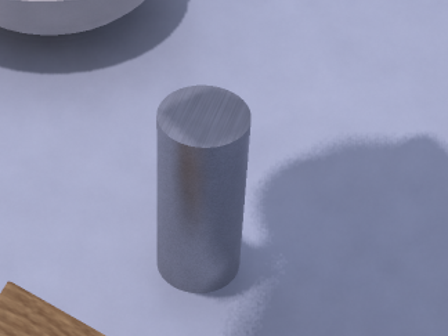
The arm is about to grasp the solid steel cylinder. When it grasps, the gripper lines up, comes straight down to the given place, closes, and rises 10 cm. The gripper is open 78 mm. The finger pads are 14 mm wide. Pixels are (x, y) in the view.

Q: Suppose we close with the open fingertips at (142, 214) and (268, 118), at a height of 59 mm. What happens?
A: It's held firmly, and lifts cleanly.
